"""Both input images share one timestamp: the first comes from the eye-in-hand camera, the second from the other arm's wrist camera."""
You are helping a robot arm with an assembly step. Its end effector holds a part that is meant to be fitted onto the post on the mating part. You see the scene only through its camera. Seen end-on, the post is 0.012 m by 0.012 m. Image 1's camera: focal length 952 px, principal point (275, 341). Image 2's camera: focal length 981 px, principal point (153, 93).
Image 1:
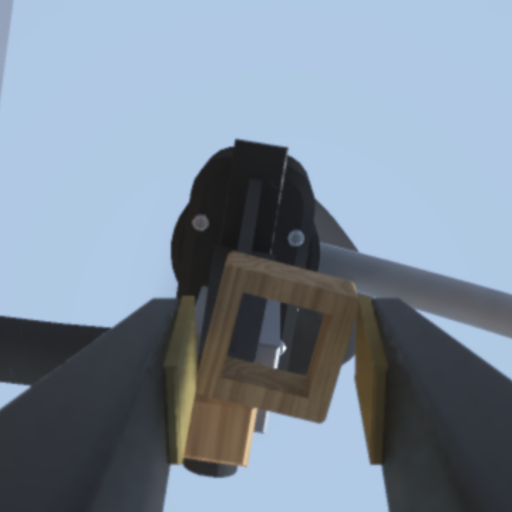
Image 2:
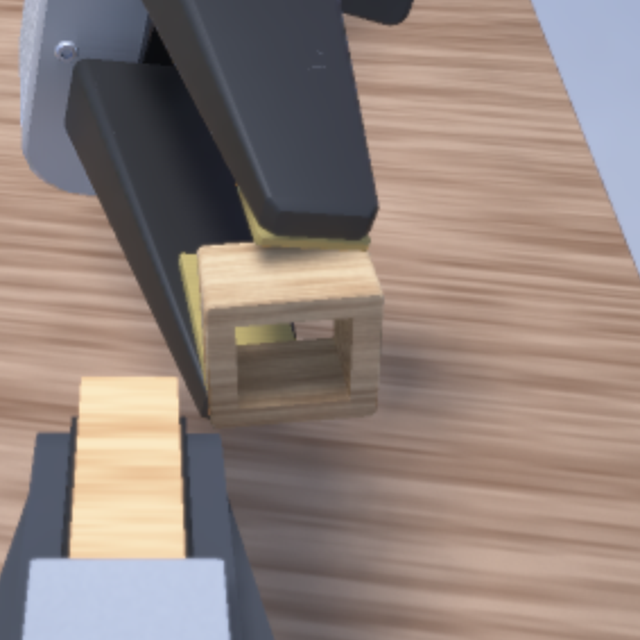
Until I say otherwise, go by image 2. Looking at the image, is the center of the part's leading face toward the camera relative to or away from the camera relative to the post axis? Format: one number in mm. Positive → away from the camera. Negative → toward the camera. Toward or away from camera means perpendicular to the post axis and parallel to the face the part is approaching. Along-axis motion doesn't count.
-4.7
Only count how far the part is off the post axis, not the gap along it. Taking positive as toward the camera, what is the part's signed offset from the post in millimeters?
+4.7 mm
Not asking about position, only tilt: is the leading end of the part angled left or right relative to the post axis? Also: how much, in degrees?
right, 1°
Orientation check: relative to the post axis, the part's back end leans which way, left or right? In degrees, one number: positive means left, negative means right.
+1
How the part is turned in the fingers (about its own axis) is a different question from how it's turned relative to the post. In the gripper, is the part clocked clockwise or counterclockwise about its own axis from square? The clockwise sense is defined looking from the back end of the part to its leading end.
clockwise
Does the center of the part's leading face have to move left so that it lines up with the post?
yes
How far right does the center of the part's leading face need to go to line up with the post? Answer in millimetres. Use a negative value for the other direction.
-21.4
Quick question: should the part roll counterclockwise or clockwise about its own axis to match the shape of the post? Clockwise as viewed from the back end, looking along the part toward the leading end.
counterclockwise
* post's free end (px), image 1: (218, 432)
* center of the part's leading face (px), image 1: (276, 326)
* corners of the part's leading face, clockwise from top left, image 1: (229, 249), (356, 282), (321, 400), (199, 370)
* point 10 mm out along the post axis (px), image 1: (215, 454)
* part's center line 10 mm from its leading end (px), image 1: (276, 344)
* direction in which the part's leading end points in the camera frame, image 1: [0.01, -0.29, 0.96]
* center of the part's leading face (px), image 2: (294, 364)
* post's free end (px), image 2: (129, 404)
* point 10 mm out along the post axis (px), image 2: (129, 347)
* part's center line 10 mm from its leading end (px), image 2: (282, 308)
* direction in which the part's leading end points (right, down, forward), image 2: [0.04, 0.52, -0.86]
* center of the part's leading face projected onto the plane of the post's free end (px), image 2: (294, 367)
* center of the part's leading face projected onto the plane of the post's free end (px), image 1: (276, 326)
